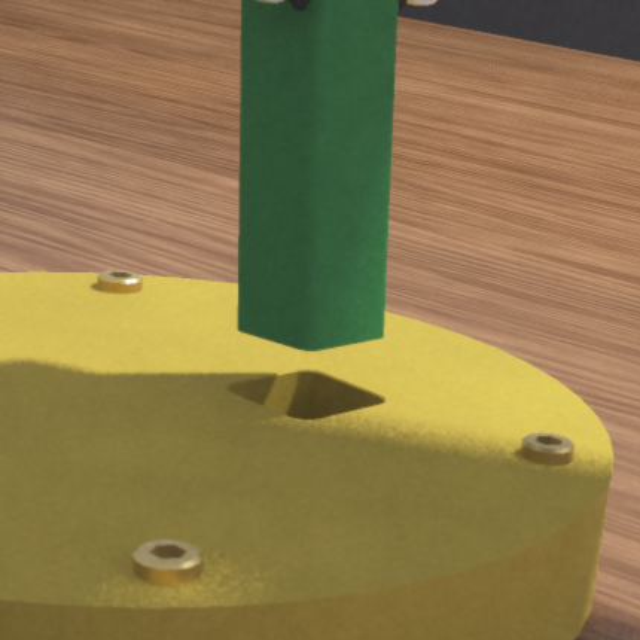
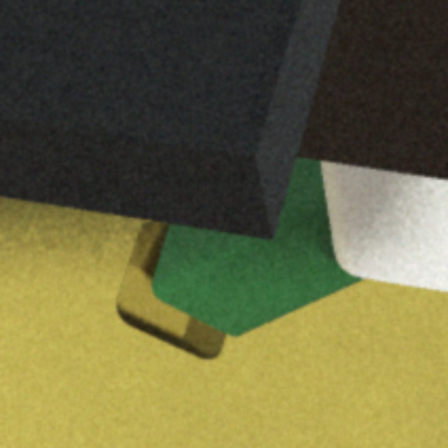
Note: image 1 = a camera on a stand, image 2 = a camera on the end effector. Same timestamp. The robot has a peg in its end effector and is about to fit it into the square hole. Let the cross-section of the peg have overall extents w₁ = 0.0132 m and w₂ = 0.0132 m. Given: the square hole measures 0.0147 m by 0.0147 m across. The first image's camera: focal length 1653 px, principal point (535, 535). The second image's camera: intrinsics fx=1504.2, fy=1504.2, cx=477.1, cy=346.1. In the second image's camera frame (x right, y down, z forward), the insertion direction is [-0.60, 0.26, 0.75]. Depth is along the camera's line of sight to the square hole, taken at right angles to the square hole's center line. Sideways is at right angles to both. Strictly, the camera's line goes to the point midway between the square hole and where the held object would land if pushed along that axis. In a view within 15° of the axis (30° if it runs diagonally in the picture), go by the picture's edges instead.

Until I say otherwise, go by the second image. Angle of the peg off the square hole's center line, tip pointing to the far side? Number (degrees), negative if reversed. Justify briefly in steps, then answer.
Tip at (209, 271)
20 mm back along its center line: (303, 221)
If it were straight, that would be at (294, 216)
The difference has a component of 4.8 px to the far side
At about 7.2 px/mm, that's 4.8 / 7.2 = 0.7 mm
Its tail end leans asin(0.7 / 20) = 2° that way, so its tip points to the near side
So: -2

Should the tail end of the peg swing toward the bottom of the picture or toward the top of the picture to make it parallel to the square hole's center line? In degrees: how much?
3° up

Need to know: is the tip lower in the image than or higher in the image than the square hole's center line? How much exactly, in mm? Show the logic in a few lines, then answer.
Tip at (209, 271), square hole at (182, 289)
Gap along the axis ≈ 7.5 mm
Pushed straight in, it lands at (181, 289)
Its miss has a component of 0.9 px toward the top of the picture
Scale that way ≈ 8.13 px/mm
Offset = 0.9 / 8.13 = 0.1 mm
So: 0.1 mm higher

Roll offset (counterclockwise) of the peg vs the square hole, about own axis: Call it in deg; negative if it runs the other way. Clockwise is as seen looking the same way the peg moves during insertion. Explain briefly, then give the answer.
Across its tip, its midline runs from (163, 246) to (254, 294)
Matched to the square hole, that would run from (163, 246) to (254, 294)
So it's rolled about 0°
So: 0
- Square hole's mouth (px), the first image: (306, 393)
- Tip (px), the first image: (311, 333)
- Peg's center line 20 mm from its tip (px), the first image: (315, 161)
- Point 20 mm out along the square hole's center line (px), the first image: (317, 228)
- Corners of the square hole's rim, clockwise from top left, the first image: (218, 385), (309, 367), (392, 400), (303, 421)
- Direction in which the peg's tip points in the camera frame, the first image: [-0.07, 0.93, 0.35]
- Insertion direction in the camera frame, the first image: [-0.12, 0.92, 0.38]
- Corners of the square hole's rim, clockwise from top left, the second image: (146, 213), (247, 264), (218, 365), (112, 316)
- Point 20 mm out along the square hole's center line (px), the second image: (262, 238)
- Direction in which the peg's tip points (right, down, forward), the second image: [-0.65, 0.24, 0.72]
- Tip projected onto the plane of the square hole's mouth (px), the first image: (306, 393)
